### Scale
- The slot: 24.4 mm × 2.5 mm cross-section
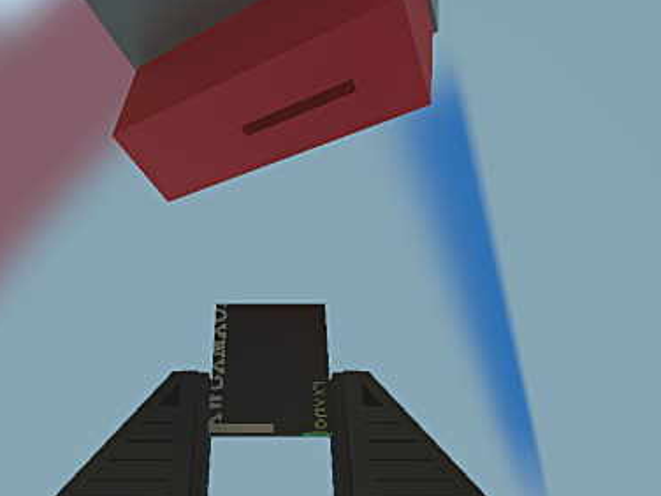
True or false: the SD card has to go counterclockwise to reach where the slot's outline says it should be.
True.

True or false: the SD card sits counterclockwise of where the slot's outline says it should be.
False.

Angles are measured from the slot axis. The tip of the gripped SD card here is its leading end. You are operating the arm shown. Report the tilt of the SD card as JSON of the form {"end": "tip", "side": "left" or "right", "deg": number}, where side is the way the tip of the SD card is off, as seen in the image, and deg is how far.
{"end": "tip", "side": "left", "deg": 7}

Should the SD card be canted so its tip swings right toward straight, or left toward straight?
Right

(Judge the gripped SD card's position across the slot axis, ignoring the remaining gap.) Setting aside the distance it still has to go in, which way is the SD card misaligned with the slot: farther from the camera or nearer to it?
Farther

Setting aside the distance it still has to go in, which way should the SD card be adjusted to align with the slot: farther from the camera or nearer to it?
Nearer

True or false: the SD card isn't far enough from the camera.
False

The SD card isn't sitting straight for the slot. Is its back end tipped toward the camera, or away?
Toward

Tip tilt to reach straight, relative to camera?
5° toward the camera.

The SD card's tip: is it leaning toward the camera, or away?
away
